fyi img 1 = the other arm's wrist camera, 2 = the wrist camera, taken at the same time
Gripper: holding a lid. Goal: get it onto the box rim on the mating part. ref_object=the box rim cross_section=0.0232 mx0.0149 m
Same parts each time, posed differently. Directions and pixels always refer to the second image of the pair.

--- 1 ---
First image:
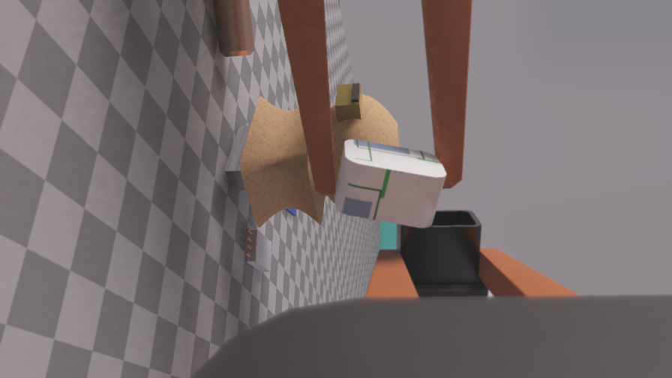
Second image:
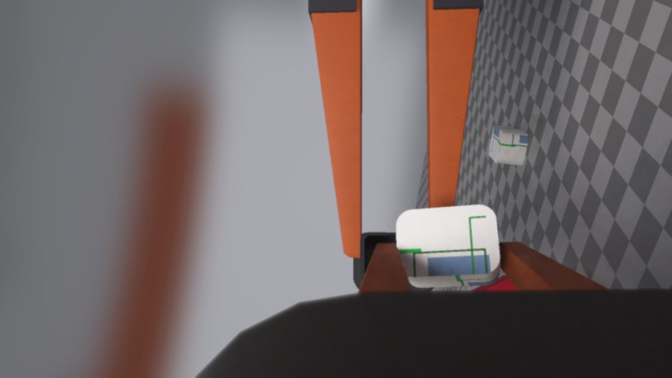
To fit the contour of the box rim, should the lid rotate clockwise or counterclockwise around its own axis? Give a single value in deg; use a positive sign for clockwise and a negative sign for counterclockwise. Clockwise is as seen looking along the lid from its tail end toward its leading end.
1.3
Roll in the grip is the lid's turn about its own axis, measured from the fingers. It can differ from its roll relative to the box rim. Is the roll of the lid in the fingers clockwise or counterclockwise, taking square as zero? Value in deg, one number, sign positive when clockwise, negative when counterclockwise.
1.2
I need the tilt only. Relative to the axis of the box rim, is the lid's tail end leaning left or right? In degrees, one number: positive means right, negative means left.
-11.5
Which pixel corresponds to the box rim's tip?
(396, 256)

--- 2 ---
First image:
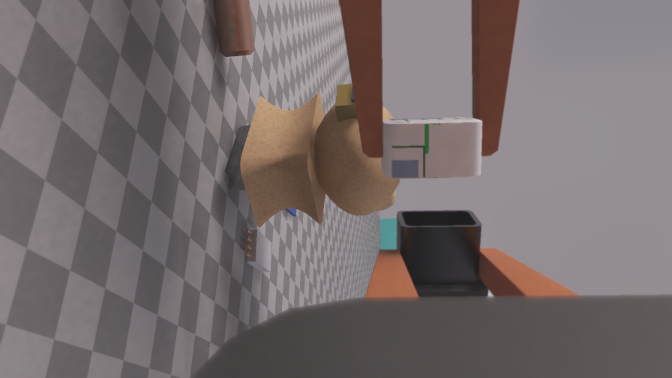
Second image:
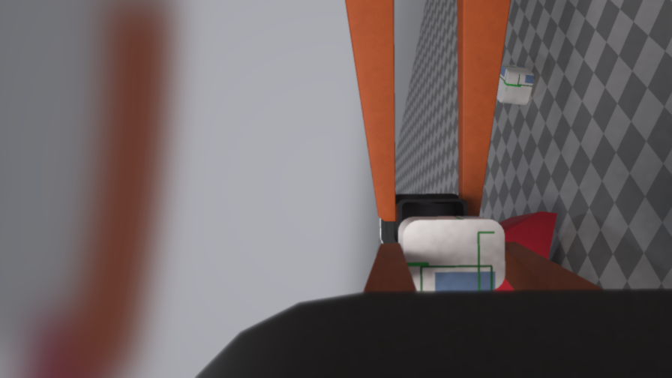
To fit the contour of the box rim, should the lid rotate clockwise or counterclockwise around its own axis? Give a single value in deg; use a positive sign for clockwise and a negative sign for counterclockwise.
0.1
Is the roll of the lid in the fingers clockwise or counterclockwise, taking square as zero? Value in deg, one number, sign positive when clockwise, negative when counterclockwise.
0.0
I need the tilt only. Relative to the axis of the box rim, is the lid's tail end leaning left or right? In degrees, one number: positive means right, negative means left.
0.5
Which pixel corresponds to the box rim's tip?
(432, 221)
